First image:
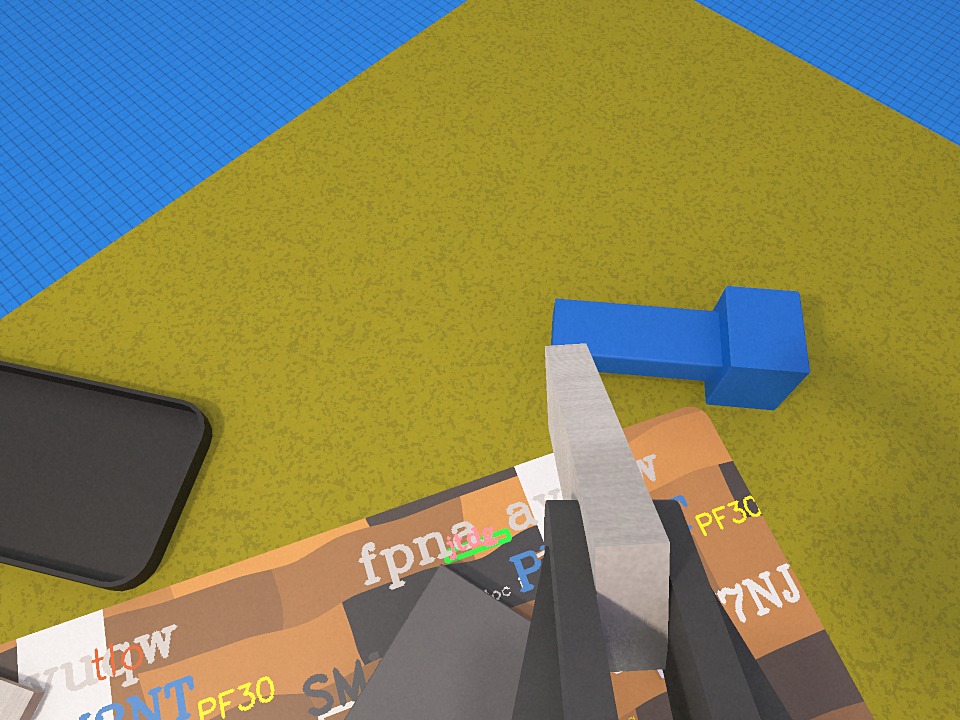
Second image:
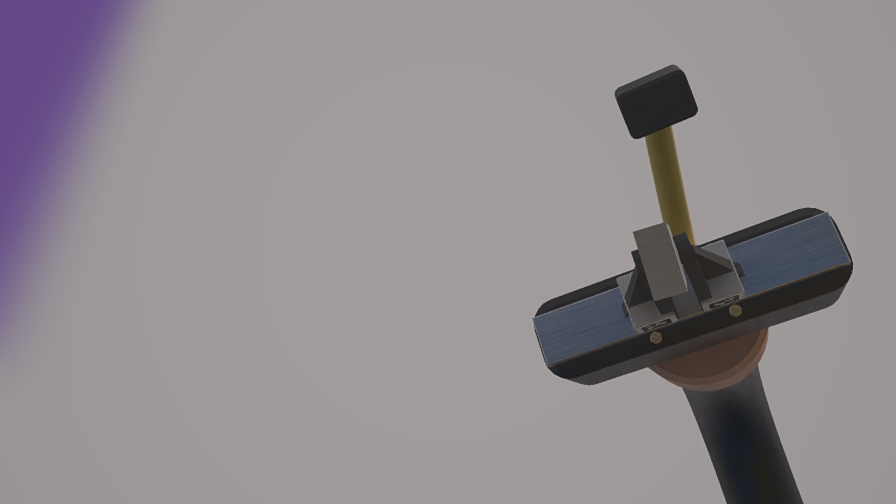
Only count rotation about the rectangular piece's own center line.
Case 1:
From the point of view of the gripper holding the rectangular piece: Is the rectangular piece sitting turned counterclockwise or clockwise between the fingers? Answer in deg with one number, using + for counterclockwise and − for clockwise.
4
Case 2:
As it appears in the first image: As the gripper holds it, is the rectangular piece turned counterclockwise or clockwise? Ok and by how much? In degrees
counterclockwise, 4°
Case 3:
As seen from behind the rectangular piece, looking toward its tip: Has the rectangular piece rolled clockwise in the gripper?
no
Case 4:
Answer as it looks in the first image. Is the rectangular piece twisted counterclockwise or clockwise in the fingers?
counterclockwise
